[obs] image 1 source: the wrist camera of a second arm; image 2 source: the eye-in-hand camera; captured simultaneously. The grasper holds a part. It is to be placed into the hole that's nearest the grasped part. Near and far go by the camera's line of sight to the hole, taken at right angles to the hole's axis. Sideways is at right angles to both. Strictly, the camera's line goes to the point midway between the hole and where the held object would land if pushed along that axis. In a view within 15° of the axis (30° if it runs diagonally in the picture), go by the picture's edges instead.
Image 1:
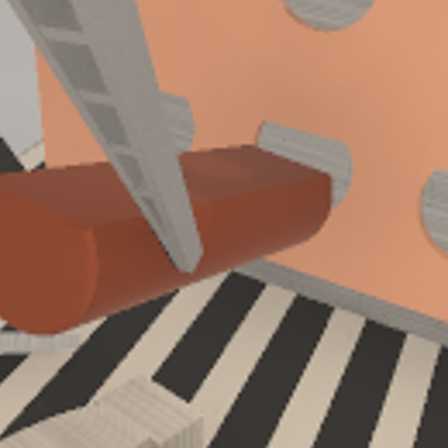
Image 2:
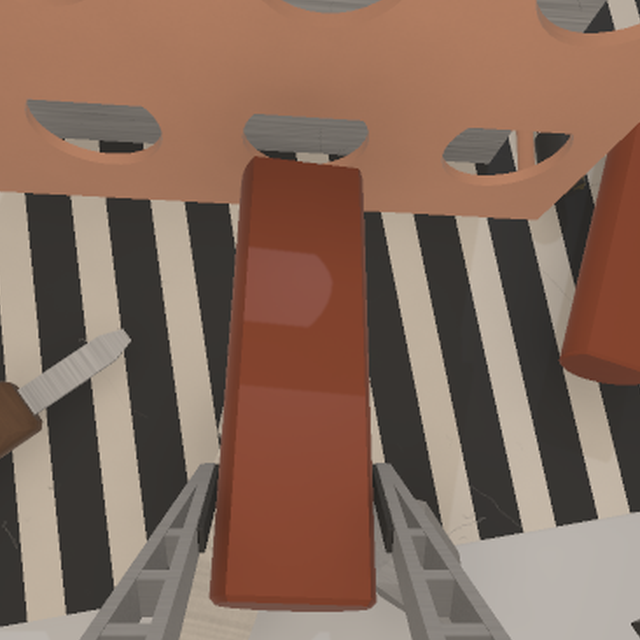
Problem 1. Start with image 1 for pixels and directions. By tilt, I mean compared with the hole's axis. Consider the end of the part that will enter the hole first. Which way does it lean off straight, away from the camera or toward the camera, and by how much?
Away from the camera, 10°
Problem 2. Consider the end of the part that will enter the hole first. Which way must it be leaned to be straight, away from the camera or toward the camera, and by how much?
Toward the camera, 10°
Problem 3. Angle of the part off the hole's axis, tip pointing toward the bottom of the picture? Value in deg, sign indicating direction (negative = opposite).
+11
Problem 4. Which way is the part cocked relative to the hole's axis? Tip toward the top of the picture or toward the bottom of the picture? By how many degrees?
11 degrees down
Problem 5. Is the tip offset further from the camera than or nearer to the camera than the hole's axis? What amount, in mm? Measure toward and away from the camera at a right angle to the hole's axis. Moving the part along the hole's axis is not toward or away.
3.8 mm further
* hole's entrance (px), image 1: (301, 162)
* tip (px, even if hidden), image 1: (283, 190)
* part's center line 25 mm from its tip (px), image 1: (239, 200)
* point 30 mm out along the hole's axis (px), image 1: (249, 200)
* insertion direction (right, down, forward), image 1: [0.47, -0.52, 0.72]
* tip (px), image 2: (302, 185)
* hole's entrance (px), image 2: (305, 140)
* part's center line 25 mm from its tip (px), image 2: (300, 266)
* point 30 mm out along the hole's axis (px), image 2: (303, 254)
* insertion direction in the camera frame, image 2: [0.02, -0.99, 0.16]
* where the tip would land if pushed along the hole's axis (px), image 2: (302, 152)
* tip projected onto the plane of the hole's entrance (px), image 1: (298, 178)
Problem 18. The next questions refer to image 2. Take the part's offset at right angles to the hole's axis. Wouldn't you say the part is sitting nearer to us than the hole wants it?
No
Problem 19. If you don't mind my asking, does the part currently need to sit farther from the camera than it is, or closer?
closer
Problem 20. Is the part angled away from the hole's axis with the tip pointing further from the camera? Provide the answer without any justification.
yes
